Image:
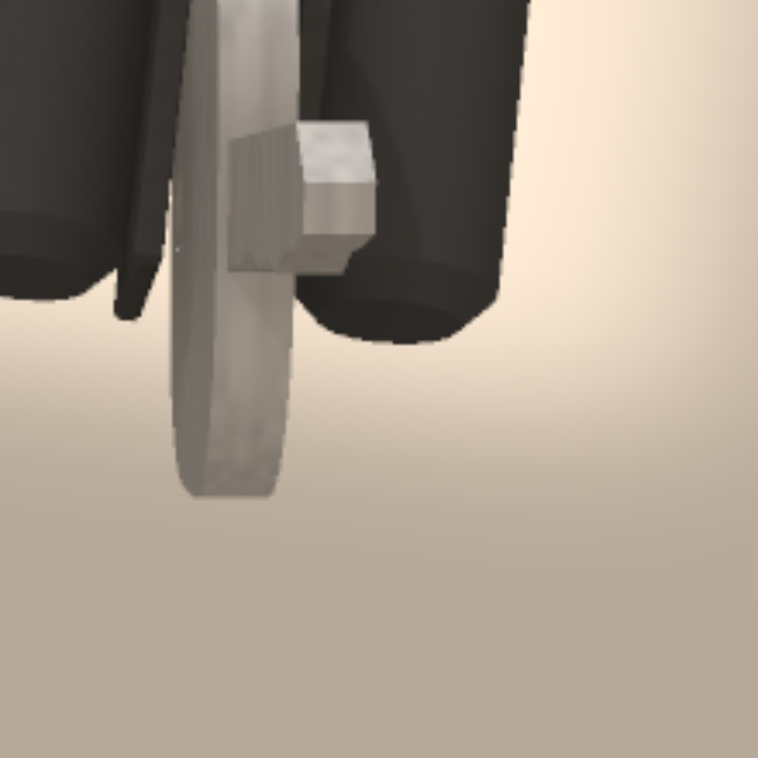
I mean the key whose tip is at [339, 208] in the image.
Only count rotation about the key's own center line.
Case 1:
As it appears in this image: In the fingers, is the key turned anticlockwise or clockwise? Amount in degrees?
Anticlockwise, 7°
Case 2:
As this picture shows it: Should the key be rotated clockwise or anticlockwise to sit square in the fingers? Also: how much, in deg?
Clockwise, 7°
